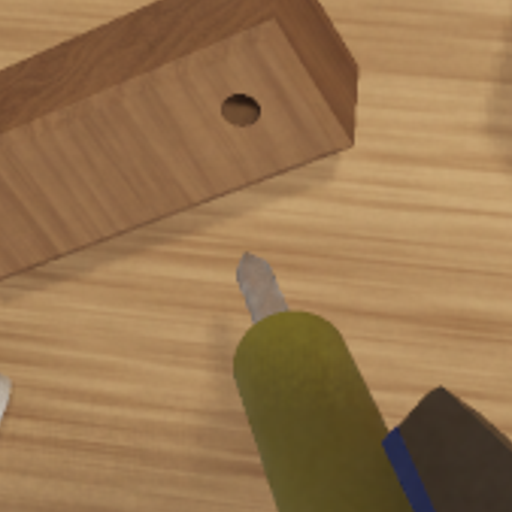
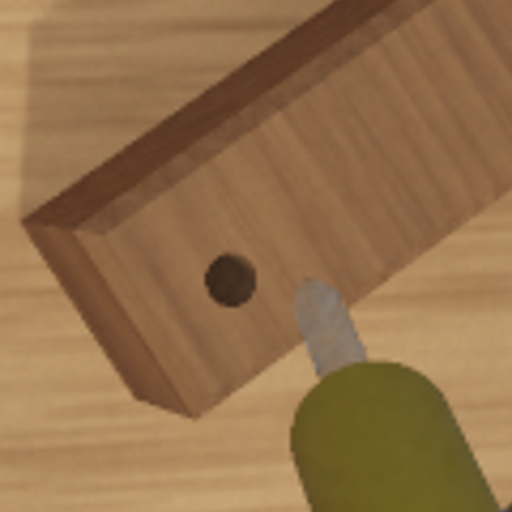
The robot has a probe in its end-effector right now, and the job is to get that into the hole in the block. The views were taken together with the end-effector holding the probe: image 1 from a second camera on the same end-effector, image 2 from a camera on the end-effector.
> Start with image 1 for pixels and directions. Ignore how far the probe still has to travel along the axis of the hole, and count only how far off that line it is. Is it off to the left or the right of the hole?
right
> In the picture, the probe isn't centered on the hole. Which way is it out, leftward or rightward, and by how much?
Rightward, 3.1 mm
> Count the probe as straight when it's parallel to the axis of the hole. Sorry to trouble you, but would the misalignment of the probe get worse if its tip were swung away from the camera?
Yes
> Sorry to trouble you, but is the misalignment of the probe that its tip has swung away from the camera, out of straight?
Yes
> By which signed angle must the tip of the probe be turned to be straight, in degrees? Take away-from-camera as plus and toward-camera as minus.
-18.8°
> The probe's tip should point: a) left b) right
b
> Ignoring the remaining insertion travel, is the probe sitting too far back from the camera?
Yes.
